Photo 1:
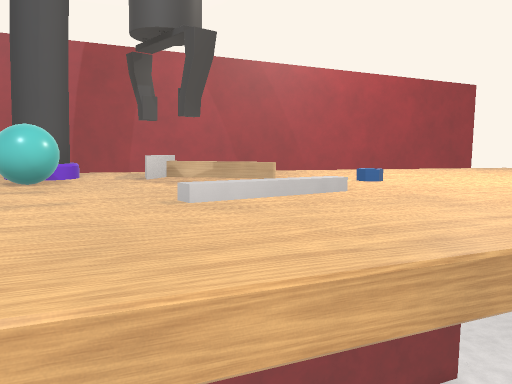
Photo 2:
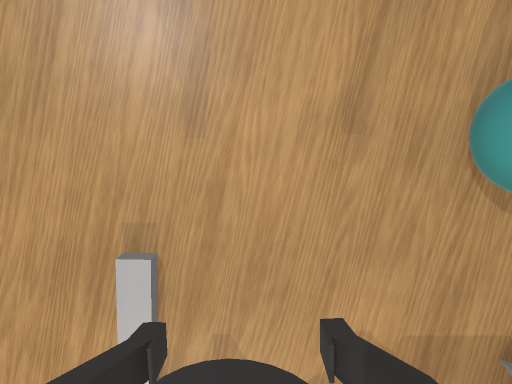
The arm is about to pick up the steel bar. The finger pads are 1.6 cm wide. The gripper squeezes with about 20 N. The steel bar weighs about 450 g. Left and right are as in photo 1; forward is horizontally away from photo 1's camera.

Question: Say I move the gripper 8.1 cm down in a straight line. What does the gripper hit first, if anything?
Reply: The table
